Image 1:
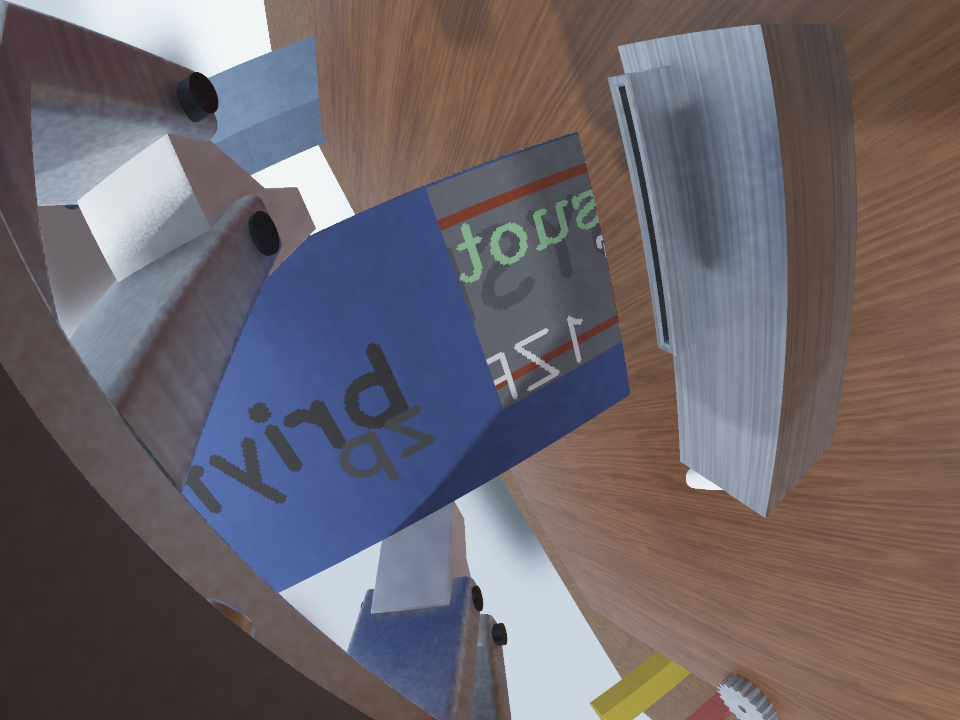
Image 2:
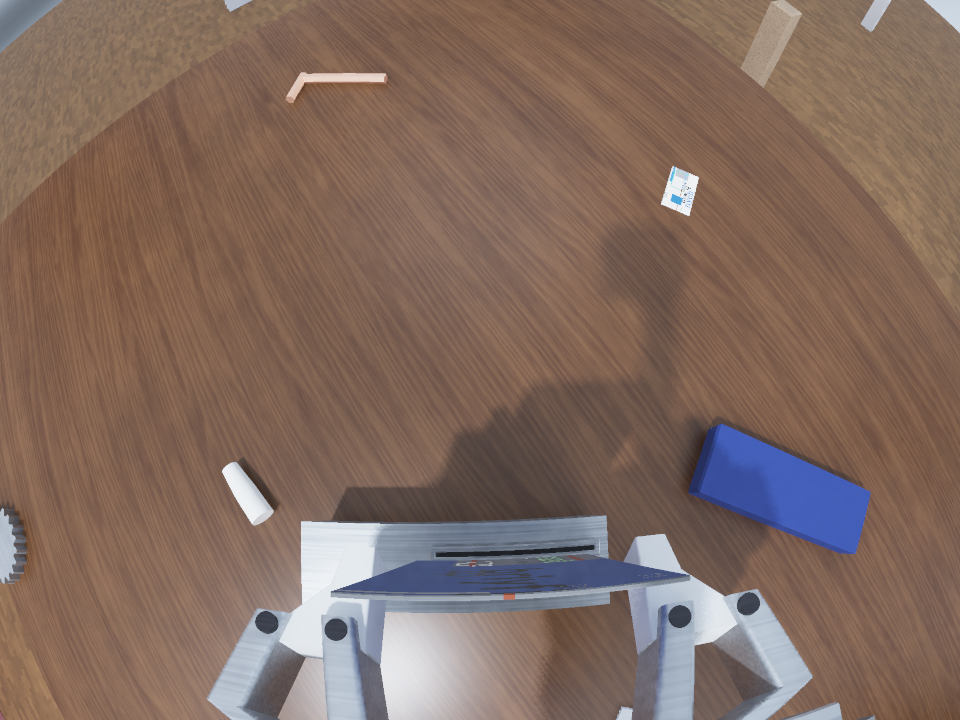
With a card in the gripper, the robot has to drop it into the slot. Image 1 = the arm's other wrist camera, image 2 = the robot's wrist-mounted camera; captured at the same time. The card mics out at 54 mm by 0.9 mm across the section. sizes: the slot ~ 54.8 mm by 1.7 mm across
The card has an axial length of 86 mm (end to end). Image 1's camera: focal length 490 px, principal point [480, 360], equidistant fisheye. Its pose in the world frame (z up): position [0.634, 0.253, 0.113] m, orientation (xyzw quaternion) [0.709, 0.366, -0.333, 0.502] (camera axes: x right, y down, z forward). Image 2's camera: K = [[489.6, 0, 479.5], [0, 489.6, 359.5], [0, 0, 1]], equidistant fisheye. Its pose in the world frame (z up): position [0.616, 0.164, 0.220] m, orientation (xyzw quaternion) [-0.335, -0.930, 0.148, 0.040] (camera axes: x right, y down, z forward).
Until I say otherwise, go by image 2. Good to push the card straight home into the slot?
Not yet. Tilt the card's tail end 2 deg down in the image, pivoting on its tip. Move the card 5 mm right and 1 mm up in the image. Then push it straight in.

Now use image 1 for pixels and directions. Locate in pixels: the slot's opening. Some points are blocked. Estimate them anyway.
[648, 227]

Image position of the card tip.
[609, 277]

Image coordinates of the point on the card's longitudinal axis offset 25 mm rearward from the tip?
[493, 337]

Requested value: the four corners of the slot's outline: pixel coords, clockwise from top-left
[616, 90], [623, 89], [667, 344], [662, 341]

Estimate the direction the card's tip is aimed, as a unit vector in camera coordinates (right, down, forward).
[0.86, -0.45, 0.24]

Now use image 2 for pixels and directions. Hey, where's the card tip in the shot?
[501, 560]

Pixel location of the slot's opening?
[515, 552]

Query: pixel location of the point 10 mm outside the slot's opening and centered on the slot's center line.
[517, 555]

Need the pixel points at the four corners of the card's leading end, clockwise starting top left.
[420, 560], [582, 554], [582, 556], [421, 563]

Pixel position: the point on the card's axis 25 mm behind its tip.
[503, 566]

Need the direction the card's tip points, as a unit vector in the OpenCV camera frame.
[0.03, 0.34, 0.94]

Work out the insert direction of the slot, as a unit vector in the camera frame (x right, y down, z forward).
[0.02, 0.30, 0.95]

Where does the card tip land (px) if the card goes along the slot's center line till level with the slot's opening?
[501, 556]

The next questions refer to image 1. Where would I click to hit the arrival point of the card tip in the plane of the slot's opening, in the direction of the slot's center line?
[656, 251]
